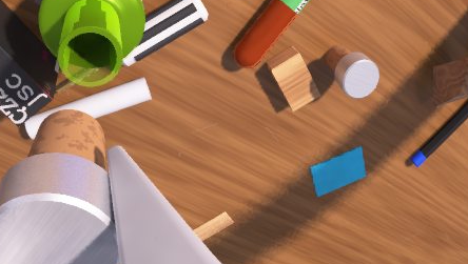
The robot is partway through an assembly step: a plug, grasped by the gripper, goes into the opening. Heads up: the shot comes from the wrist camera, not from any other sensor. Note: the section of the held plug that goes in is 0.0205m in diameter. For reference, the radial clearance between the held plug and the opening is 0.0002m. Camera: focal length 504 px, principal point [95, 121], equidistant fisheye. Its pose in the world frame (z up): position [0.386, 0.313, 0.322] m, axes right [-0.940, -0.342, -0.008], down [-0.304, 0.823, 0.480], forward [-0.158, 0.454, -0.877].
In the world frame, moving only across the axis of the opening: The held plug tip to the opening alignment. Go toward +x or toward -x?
-x
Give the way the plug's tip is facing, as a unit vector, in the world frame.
[-0.03, -0.04, -1.00]
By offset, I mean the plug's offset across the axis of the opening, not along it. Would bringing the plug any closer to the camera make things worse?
Yes
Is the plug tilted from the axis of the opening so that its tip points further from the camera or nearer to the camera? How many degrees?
Nearer, 2 degrees
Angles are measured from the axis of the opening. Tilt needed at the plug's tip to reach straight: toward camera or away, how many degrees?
Away, 2°
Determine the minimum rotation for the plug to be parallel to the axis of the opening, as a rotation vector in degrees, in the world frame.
[2, -2, 0]
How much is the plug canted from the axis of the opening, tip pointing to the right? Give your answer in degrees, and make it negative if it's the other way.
2
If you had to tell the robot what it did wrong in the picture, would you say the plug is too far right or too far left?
I'd say it's too far left.
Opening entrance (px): [90, 57]
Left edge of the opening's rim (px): [63, 55]
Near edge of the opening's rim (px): [92, 32]
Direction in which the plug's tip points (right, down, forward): [0.05, -0.50, 0.86]
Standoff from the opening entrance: 66.6 mm
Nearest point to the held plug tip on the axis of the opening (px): [85, 147]
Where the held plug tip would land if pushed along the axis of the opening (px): [79, 51]
